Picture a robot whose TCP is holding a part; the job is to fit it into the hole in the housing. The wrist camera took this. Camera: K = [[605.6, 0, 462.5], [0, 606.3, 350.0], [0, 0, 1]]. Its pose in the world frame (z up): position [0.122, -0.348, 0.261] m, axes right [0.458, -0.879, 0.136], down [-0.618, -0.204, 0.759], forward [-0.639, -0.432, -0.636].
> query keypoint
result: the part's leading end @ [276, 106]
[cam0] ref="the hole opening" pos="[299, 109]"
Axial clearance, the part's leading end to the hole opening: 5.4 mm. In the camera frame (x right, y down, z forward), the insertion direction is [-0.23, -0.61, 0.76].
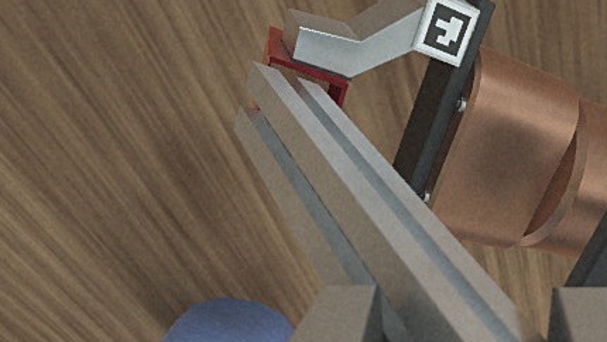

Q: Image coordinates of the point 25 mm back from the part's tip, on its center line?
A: [302, 142]

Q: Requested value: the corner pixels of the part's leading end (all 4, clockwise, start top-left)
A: [252, 60], [318, 84], [297, 147], [233, 128]

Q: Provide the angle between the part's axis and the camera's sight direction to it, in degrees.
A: 25

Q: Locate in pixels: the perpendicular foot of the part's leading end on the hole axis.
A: [299, 115]

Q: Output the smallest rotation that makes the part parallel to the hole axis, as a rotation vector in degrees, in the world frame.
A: [-16, -1, 3]

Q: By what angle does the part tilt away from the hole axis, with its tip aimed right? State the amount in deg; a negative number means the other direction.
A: -15

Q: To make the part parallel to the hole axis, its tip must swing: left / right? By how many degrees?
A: 15° right

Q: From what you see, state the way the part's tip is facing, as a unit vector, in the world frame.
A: [-0.22, 0.27, -0.94]

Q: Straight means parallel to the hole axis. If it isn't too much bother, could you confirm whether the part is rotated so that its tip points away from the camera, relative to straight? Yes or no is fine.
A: No

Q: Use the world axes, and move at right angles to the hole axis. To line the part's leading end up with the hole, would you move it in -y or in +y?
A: -y

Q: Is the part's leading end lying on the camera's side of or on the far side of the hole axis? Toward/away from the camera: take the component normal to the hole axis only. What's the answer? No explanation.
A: Camera's side

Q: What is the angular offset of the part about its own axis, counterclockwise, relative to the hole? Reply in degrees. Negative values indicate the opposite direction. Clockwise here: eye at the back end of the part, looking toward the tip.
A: -4

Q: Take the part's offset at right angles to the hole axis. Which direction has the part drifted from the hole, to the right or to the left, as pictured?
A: It has drifted to the left.
